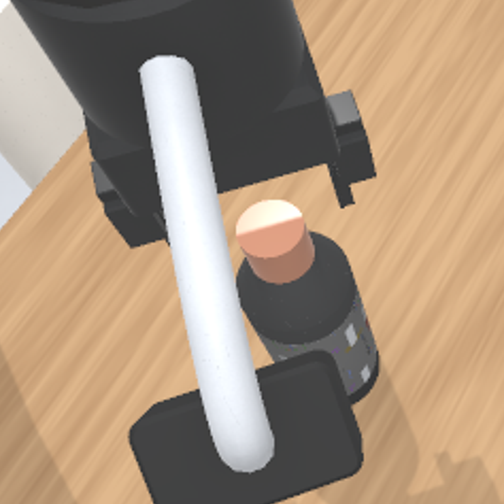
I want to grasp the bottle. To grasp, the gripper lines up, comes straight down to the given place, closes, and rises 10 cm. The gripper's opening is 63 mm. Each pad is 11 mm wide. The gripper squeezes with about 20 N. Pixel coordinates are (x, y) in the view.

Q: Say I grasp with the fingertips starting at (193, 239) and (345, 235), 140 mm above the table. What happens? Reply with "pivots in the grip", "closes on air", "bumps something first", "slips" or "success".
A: success
